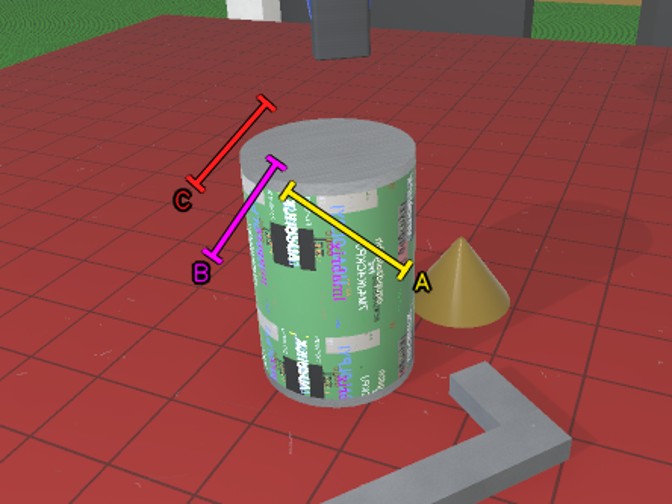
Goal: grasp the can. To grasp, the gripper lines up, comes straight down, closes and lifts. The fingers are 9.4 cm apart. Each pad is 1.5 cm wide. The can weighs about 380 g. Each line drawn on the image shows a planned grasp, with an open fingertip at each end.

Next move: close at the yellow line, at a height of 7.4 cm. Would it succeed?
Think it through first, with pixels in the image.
Open fingertips: (287, 190) and (404, 270)
Way in: clear.
The fingers overlap it by 3.6 cm from their tips.
Width at the pads: 7.4 cm
Once gripped, the pads press on it head-on.
Weight: about 380 g
Center of mass: (333, 260), 0.3 cm horizontally from the middle of where it's gripped
The pads can hold that.
Answer: Yes.
